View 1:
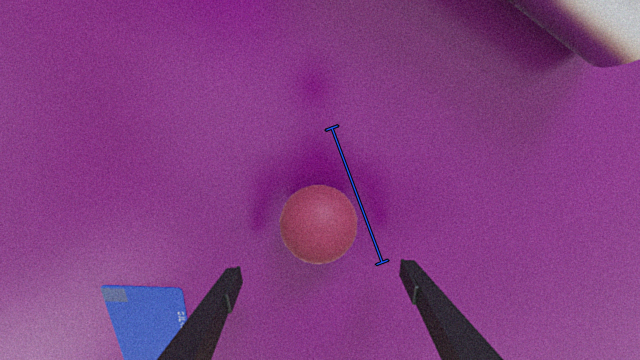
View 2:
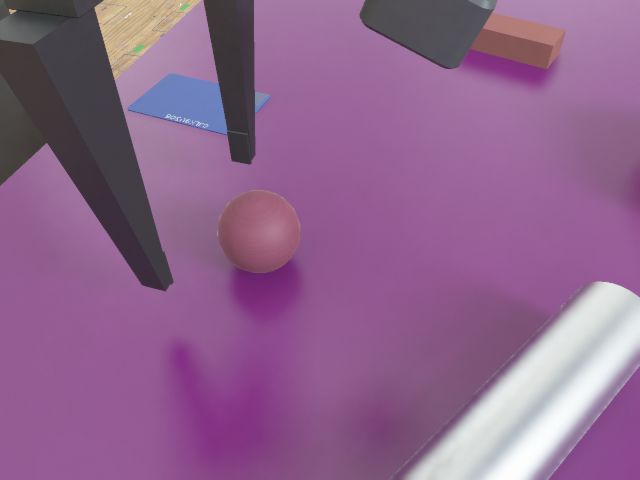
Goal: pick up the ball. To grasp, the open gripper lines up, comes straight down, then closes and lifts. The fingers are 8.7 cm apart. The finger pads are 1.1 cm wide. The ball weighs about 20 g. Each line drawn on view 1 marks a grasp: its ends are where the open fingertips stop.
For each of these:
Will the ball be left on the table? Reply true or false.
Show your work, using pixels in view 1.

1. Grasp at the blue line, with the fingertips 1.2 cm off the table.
Open fingertips: (331, 128) and (382, 262)
Way in: clear.
The fingers overlap it by 1.6 cm from their tips.
They only catch its edge, so the first finger pushes it aside.
Answer: true
